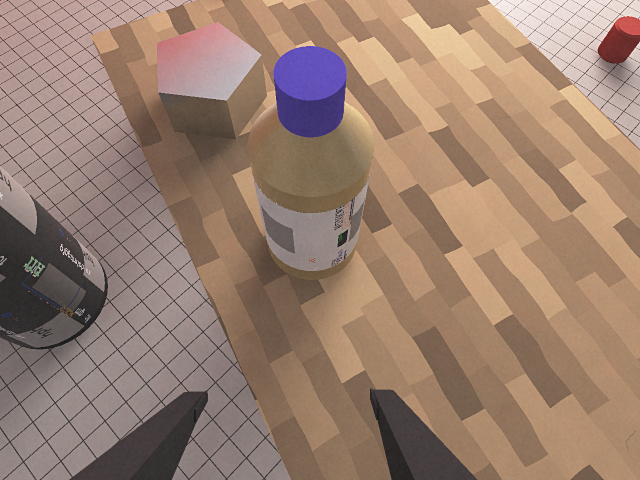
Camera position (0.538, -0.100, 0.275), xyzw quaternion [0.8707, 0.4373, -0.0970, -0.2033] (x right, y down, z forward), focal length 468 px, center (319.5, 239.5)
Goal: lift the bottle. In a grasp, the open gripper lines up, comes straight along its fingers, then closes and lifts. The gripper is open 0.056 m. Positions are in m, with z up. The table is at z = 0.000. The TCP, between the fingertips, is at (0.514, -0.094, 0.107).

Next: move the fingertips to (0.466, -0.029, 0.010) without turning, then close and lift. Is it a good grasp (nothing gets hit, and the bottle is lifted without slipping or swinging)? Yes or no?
No
